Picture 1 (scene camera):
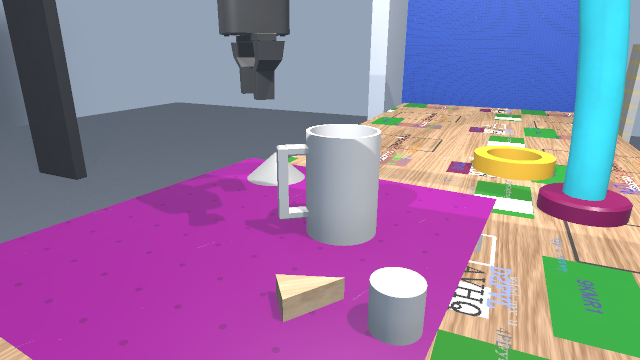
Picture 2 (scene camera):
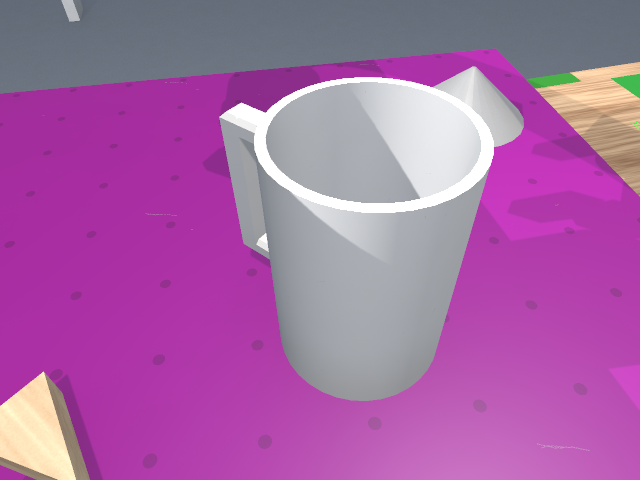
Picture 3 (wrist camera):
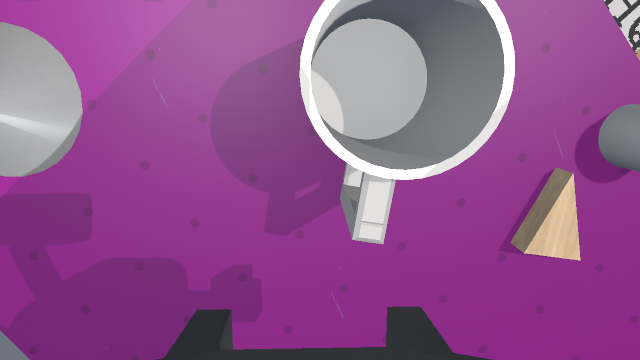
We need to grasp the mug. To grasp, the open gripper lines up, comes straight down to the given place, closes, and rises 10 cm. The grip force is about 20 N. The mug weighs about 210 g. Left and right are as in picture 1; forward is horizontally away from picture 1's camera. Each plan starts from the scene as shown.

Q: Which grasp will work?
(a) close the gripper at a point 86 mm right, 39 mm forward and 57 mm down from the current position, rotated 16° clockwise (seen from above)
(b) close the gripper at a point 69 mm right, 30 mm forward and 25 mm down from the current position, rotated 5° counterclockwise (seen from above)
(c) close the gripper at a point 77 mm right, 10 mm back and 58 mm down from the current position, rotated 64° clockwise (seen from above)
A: (a)

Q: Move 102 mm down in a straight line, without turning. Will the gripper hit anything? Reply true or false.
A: true

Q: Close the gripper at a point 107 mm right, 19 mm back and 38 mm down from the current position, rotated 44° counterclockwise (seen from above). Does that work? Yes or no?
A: Yes

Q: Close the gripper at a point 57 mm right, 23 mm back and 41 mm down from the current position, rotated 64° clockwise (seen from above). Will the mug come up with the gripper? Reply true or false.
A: true

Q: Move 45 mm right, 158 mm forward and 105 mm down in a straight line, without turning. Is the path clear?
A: Yes

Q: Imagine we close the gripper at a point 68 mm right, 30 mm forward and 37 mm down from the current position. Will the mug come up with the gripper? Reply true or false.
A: true

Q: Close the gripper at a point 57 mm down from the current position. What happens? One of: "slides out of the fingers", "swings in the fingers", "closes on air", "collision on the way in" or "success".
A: closes on air

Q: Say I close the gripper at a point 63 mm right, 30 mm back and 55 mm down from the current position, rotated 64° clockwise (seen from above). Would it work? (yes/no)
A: yes

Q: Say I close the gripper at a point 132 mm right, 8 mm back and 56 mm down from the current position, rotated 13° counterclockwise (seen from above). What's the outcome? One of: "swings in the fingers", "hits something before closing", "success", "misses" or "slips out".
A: hits something before closing

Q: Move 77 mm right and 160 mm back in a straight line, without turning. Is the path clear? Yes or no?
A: Yes

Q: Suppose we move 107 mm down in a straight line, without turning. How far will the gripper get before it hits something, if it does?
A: About 93 mm
